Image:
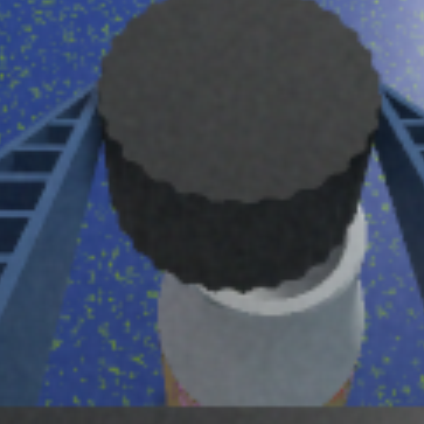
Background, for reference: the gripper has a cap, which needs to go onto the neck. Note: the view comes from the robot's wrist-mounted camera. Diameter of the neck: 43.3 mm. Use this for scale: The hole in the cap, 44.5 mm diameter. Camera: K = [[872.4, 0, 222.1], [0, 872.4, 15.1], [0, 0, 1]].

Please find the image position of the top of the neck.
[266, 223]
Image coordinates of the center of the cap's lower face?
[234, 176]
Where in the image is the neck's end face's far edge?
[268, 144]
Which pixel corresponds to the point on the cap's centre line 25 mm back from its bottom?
[238, 94]
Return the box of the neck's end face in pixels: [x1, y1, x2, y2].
[170, 144, 362, 314]
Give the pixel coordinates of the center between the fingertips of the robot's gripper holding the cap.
[237, 100]
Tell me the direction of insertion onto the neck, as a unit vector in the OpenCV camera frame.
[0.00, 0.70, 0.72]
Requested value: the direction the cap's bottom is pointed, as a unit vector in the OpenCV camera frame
[-0.02, 0.70, 0.72]
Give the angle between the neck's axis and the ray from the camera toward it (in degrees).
31.0°
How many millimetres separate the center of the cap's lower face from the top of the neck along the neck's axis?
24 mm
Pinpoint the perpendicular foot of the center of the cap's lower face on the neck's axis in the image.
[270, 159]
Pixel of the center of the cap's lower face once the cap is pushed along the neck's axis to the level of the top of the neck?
[233, 239]
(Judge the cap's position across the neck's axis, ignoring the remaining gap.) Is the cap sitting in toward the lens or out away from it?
in
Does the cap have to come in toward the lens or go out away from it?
out
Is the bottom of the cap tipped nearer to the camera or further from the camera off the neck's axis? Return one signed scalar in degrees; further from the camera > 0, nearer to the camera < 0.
-0.2
